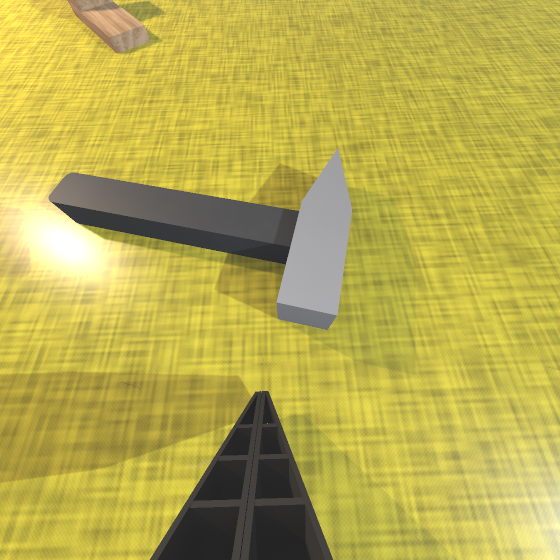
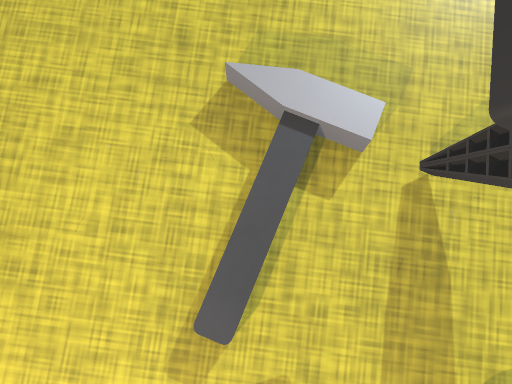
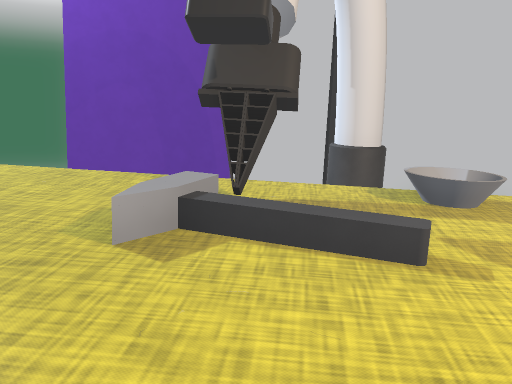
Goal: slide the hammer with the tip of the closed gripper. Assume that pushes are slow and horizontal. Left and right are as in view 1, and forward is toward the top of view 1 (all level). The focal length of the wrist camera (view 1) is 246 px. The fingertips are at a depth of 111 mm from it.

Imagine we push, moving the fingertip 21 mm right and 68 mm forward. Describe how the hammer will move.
It slides along with almost no turn.
